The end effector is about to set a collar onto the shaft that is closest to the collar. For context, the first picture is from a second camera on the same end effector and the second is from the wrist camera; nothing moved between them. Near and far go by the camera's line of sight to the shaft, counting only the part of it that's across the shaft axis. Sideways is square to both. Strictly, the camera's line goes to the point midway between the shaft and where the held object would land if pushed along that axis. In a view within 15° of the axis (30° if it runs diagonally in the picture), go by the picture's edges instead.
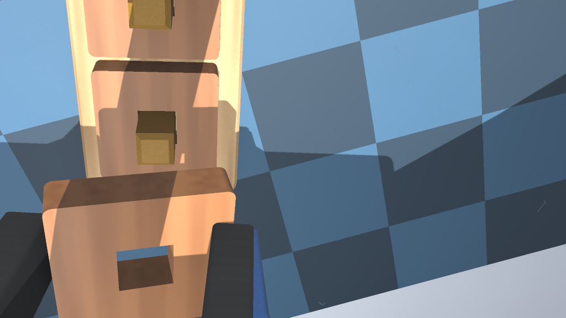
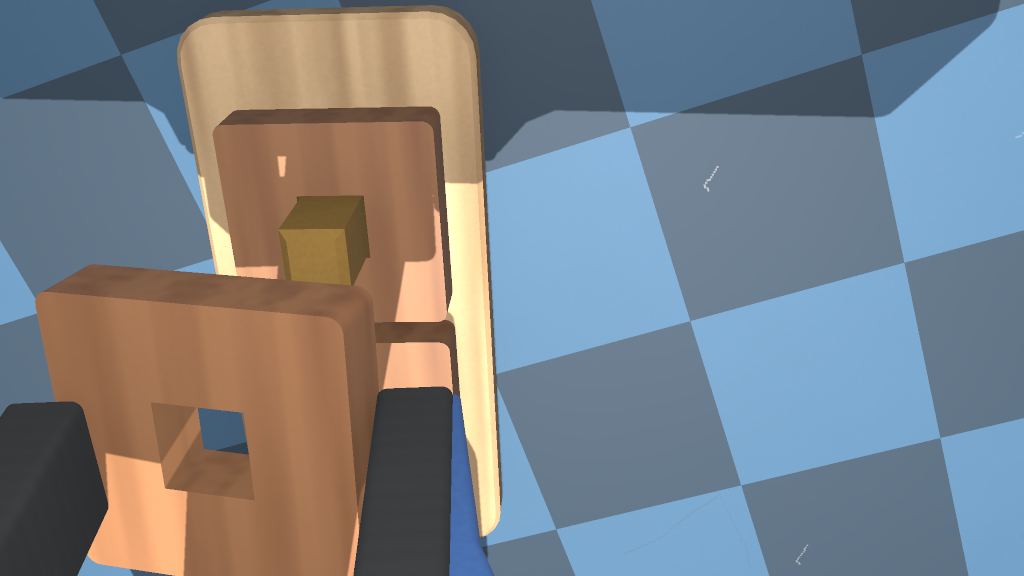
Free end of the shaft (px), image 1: (155, 151)
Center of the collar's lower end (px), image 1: (141, 239)
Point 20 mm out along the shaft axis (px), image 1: (150, 191)
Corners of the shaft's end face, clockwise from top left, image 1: (140, 139), (168, 140), (169, 163), (142, 163)
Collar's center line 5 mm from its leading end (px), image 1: (144, 255)
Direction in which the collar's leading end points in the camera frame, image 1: [-0.30, -0.56, 0.77]
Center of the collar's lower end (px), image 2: (240, 413)
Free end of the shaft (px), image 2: (313, 263)
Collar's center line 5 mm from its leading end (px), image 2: (220, 434)
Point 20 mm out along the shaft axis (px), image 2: (279, 323)
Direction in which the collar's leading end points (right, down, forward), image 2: [0.23, -0.37, 0.90]
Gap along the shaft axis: 41 mm
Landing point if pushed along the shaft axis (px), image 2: (319, 270)
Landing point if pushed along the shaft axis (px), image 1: (152, 148)
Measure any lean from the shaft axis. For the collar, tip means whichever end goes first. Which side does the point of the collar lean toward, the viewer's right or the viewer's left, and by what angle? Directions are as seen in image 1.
The viewer's left, 10°
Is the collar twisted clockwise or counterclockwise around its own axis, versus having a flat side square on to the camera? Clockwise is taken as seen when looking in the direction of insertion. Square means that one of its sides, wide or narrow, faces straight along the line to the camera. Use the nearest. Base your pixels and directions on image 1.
Clockwise
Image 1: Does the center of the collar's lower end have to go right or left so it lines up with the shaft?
Right
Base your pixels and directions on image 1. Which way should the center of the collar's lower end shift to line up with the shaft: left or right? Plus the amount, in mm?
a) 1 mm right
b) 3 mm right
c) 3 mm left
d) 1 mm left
a
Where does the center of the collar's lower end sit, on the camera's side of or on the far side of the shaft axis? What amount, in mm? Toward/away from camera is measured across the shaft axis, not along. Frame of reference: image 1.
1 mm to the camera's side
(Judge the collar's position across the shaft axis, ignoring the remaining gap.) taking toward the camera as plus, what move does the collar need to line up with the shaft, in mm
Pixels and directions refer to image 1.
-1 mm
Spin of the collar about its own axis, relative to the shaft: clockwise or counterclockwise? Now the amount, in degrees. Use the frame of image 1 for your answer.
1° clockwise
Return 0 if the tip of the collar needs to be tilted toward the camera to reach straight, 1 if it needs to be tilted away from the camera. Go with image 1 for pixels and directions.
1
